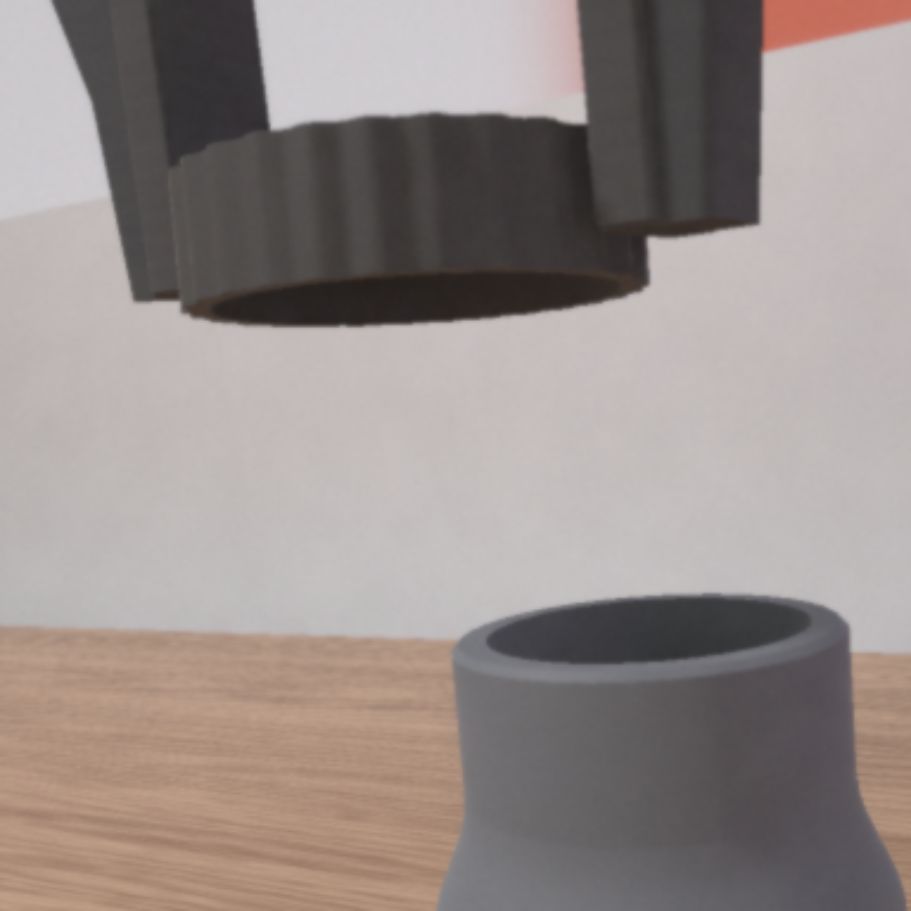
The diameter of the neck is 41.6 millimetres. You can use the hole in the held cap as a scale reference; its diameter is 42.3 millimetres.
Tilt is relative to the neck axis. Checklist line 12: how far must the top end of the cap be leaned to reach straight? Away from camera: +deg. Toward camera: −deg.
-2°

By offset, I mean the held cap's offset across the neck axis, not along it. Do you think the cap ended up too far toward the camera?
No

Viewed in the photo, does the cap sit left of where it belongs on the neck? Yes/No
Yes
